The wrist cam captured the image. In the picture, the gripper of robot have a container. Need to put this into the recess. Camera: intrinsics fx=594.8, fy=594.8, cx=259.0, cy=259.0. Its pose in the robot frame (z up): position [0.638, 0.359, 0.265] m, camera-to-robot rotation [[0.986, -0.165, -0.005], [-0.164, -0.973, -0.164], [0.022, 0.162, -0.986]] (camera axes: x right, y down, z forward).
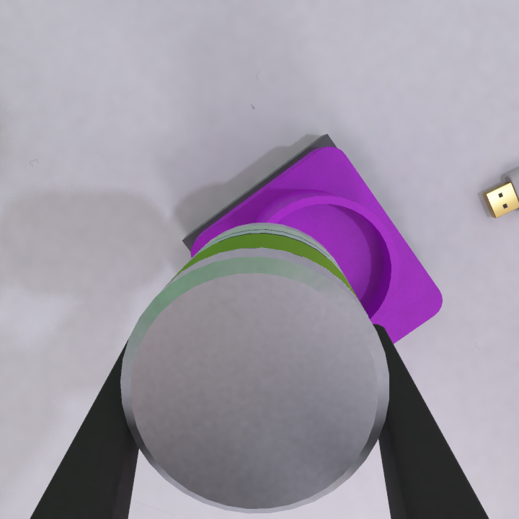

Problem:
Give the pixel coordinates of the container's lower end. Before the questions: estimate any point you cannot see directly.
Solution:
[263, 305]
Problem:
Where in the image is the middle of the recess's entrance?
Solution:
[323, 272]
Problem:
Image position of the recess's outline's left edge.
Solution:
[254, 272]
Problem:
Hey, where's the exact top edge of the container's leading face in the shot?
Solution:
[263, 230]
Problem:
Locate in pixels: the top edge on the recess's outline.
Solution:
[324, 203]
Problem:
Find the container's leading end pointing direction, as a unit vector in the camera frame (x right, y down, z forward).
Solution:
[0.03, -0.16, 0.99]
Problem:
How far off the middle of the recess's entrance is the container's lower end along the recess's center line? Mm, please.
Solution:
Unclear when looking along the axis: about 40 to 60 mm. A look from the side would settle it.
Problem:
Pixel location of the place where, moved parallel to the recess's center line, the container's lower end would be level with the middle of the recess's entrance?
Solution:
[259, 270]
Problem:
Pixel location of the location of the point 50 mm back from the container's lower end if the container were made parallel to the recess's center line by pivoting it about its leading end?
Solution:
[273, 384]
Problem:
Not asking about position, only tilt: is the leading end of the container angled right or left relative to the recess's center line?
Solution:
Right
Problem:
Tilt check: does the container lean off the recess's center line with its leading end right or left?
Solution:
Right
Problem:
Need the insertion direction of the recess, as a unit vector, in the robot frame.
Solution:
[0.00, 0.00, -1.00]
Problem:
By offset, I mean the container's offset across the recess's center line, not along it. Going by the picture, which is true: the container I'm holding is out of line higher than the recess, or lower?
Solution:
higher
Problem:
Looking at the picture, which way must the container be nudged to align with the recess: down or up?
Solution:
Down
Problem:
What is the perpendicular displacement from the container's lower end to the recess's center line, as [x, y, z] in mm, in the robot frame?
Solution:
[19.5, -3.9, 0.0]
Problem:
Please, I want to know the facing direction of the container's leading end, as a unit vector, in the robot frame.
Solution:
[0.05, -0.01, -1.00]
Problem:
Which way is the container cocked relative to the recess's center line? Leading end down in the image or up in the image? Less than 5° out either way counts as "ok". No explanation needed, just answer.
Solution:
ok
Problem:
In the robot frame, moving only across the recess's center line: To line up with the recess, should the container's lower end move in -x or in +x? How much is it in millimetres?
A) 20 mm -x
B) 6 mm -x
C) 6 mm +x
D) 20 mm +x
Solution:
D
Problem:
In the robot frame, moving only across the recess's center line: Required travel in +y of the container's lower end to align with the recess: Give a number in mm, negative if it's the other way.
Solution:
-4
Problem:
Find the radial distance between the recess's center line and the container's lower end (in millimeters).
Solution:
20 mm
